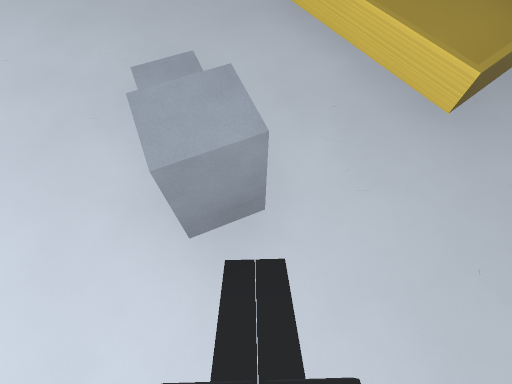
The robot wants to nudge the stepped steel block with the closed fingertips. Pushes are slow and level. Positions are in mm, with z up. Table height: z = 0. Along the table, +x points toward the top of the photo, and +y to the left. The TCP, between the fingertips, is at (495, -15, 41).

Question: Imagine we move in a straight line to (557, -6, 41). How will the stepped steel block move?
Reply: It slides, and turns counterclockwise by about 10° (seen from above).

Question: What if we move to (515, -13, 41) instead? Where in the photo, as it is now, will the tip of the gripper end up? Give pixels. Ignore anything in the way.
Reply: (249, 219)

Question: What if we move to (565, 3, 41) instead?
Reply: (216, 122)

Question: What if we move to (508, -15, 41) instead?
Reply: (255, 236)

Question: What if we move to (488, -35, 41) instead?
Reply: (312, 291)

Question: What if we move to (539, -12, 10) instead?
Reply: (250, 200)

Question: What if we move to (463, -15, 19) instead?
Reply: (255, 370)

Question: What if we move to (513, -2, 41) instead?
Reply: (222, 224)
